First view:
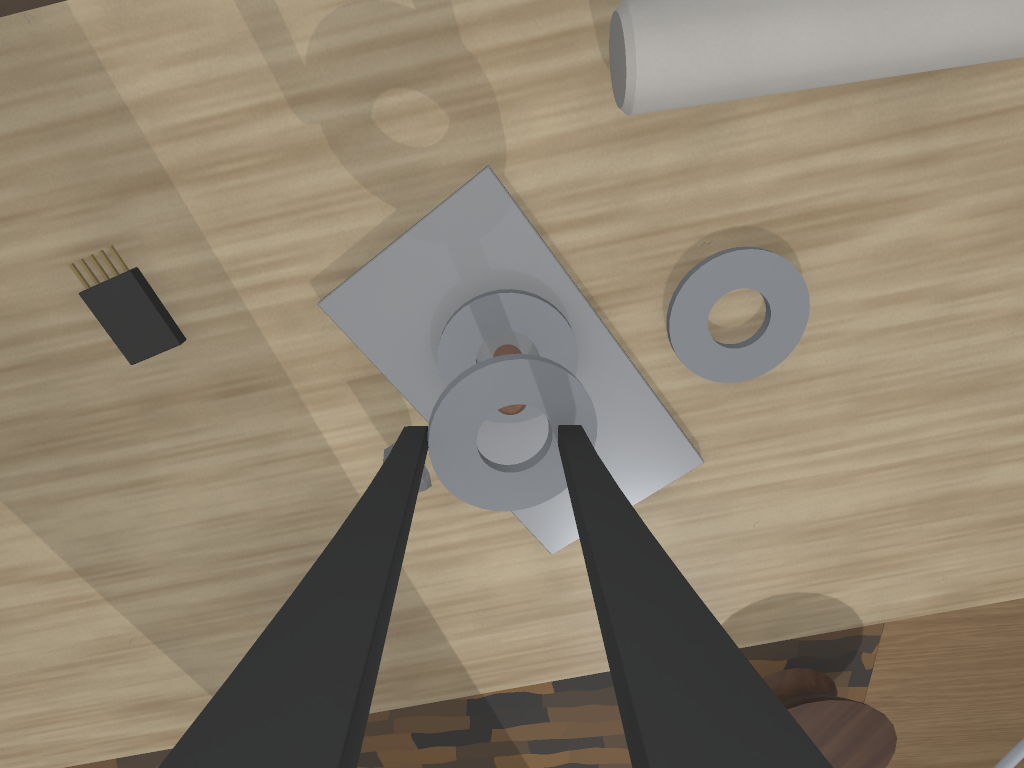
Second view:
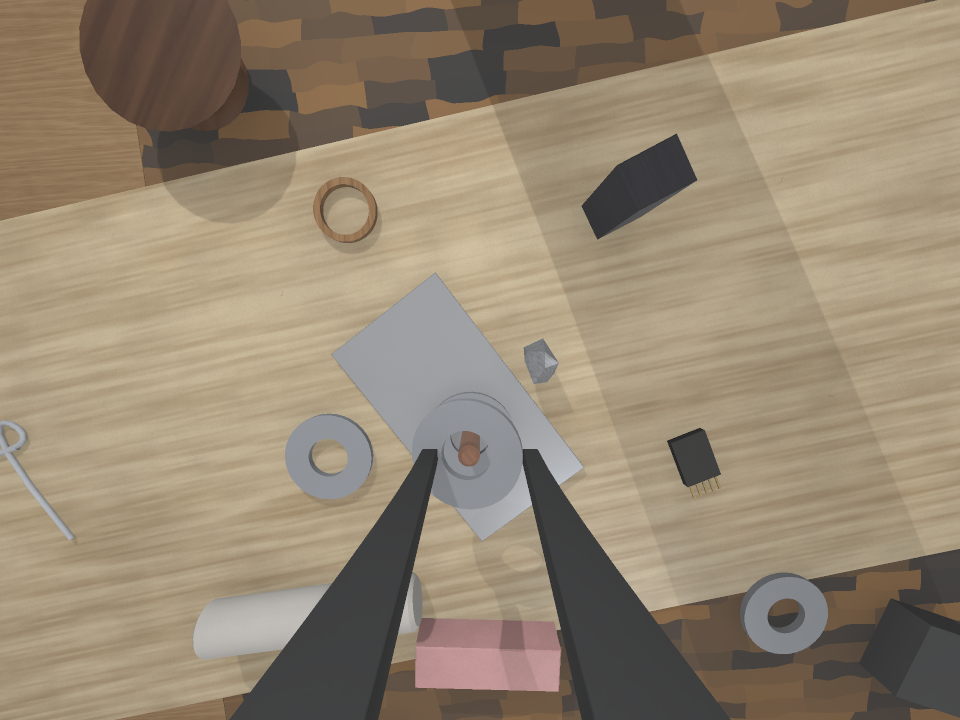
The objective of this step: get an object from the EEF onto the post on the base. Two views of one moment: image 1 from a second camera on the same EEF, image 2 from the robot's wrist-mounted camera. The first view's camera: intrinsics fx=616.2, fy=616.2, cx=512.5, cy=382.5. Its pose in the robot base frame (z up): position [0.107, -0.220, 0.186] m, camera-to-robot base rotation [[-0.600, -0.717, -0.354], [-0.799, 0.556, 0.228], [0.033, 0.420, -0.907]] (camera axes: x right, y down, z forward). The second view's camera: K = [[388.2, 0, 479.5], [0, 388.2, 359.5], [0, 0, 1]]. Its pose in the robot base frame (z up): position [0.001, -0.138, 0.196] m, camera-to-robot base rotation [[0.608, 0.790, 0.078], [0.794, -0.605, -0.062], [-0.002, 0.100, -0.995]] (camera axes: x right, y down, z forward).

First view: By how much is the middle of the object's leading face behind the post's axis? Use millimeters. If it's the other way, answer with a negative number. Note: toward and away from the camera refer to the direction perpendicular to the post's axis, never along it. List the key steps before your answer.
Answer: The first view: leading end at (512, 432), post at (510, 402)
The second view: leading end at (467, 452), post at (468, 457)
Let g be the gap along the axis, d the offset away from the first view's camera, and s the offset to the right in the first view
s ≈ -0.2 mm
In the first view it looks 7.9 mm out along the axis: 0.45 g + 0.89 d = 7.9
In the second view it looks -2.0 mm out along the axis: 0.34 g - 0.93 d + 0.14 s = -2.0
Solving: g = 7.8 mm, d = 5.0 mm
=> 5.0
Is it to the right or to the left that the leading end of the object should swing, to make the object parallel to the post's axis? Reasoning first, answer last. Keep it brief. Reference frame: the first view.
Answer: Leading end at (512, 432)
10 mm back along its center line: (519, 450)
If it were straight, that would be at (513, 451)
The difference has a component of 6.6 px to the right
At about 3.95 px/mm, that's 6.6 / 3.95 = 1.7 mm
Its rear end leans asin(1.7 / 10) = 10° that way, so its leading end points to the left
=> right
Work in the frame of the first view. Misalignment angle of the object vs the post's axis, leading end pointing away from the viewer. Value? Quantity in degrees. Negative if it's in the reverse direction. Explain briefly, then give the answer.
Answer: Leading end at (512, 432)
10 mm back along its center line: (519, 450)
If it were straight, that would be at (513, 451)
The difference has a component of 0.2 px toward the viewer
At about 3.4 px/mm, that's 0.2 / 3.4 = 0.1 mm
Its rear end leans asin(0.1 / 10) = 1° that way, so its leading end points away from the viewer
=> 1
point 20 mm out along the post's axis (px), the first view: (513, 438)
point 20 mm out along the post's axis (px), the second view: (467, 475)
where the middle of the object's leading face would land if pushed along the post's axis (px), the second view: (468, 446)
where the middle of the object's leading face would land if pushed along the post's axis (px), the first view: (511, 418)
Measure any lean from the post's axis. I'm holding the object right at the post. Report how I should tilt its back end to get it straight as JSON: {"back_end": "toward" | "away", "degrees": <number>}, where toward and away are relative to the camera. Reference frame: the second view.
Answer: {"back_end": "toward", "degrees": 2}
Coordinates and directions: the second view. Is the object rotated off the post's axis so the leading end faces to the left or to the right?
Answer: right
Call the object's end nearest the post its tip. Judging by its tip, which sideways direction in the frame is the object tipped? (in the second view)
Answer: Right
